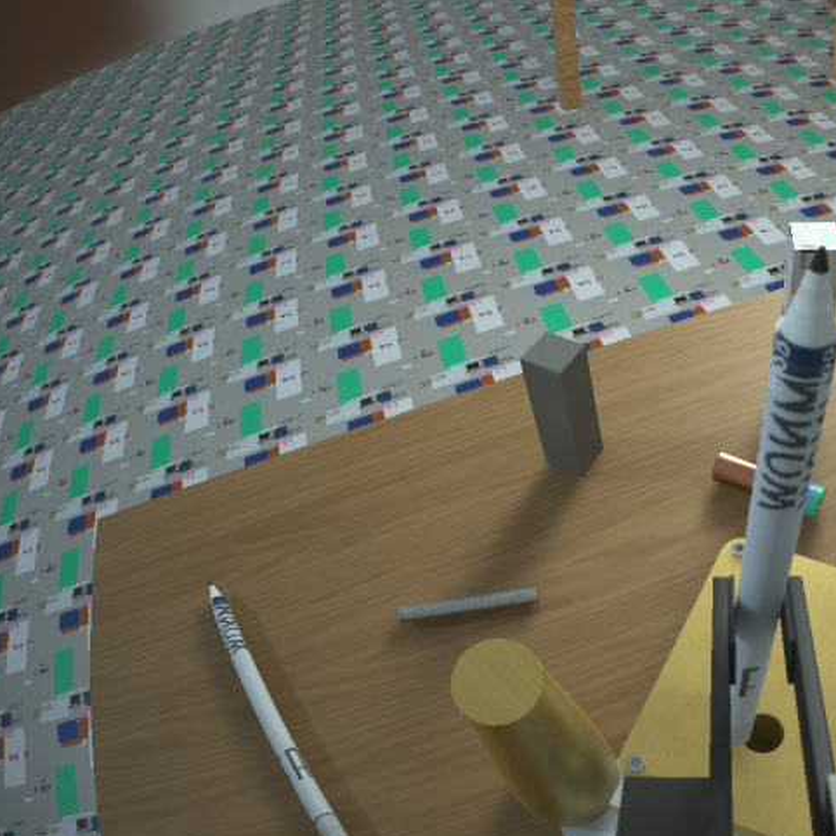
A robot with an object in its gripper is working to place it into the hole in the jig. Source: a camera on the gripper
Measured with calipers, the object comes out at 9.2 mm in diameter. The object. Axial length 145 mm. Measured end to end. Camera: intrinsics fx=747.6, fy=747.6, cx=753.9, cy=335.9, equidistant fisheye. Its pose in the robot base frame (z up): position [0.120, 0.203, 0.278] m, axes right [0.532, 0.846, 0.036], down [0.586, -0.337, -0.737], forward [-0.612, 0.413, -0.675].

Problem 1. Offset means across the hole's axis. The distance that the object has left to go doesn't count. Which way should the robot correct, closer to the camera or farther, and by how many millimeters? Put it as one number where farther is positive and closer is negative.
+3.7 mm
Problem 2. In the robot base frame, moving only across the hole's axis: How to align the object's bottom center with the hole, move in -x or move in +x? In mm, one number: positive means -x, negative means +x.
-1.8
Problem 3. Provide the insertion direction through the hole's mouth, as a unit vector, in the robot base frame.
[0.00, 0.00, -1.00]
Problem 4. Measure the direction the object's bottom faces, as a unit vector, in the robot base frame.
[0.06, -0.11, -0.99]
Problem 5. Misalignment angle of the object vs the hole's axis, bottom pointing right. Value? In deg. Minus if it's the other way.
-3
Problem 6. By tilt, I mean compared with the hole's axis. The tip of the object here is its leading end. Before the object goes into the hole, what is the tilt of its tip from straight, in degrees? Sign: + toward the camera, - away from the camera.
+7°
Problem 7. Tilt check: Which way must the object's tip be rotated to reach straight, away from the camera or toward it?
The tip must be rotated 7° away from the camera.
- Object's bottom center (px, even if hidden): (733, 732)
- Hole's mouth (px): (762, 733)
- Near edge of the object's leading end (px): (732, 744)
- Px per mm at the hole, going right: 3.6
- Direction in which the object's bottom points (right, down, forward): [-0.10, 0.81, 0.58]
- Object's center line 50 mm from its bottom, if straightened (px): (736, 664)
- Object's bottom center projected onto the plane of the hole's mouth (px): (733, 742)
